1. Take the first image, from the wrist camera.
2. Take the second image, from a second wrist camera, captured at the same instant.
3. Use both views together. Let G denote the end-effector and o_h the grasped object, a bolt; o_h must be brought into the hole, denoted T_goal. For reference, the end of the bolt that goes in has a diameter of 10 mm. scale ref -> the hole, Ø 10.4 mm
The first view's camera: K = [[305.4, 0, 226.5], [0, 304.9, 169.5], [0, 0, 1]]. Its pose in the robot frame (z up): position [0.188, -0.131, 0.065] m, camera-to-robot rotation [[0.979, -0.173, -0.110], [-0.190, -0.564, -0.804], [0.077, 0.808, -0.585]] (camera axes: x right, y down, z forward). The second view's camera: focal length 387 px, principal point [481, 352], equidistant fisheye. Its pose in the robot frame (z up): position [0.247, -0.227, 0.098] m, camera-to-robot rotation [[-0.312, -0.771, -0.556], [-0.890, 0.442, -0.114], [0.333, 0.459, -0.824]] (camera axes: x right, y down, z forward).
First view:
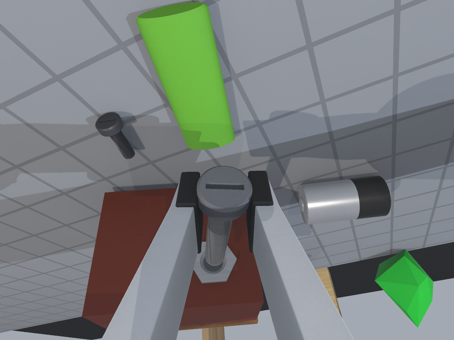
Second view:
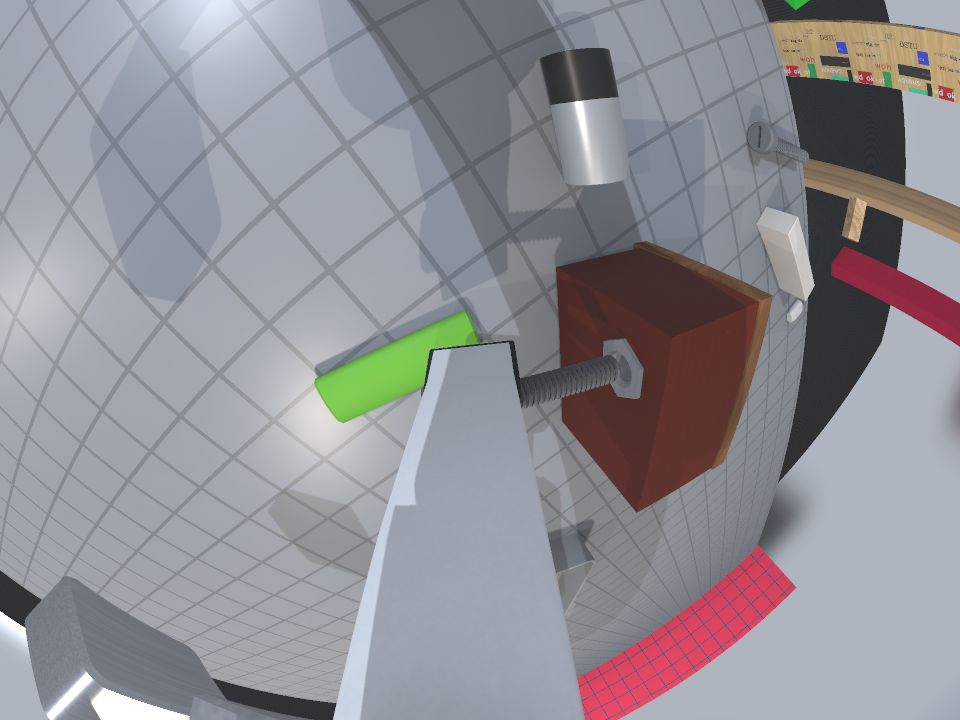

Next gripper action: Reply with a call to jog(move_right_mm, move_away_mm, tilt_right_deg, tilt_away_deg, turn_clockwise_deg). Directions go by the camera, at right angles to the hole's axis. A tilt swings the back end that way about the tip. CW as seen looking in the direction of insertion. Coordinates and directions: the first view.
jog(-0.9, -0.9, -5, 0, 0)

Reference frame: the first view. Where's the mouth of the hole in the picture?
[213, 260]

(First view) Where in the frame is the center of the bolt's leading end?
[214, 256]

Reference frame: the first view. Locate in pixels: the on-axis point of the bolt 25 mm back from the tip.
[217, 236]

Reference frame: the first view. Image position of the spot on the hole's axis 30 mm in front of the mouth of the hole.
[210, 236]

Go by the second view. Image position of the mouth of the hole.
[619, 369]

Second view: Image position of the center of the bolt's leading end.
[612, 368]

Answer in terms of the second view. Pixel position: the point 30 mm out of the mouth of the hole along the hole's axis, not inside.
[544, 397]

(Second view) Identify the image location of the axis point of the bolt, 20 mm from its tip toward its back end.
[563, 382]

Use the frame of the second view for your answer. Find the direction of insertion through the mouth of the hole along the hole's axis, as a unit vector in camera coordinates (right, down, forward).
[0.93, -0.29, 0.22]

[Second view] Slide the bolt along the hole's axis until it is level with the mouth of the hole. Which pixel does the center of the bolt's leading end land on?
[618, 366]

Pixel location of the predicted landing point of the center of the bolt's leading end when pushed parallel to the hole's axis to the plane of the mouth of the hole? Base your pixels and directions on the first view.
[214, 258]
